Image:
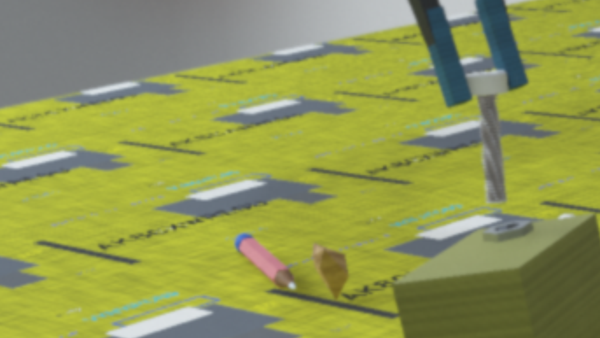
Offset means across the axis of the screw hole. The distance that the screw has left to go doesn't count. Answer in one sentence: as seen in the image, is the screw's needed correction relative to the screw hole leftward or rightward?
Its needed correction is rightward.
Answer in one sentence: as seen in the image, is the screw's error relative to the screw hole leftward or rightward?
Its error is leftward.
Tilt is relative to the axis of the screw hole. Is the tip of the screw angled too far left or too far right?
Too far left
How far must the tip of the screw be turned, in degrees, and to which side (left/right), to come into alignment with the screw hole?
7 degrees, right
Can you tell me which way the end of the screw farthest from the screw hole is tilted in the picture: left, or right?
Right
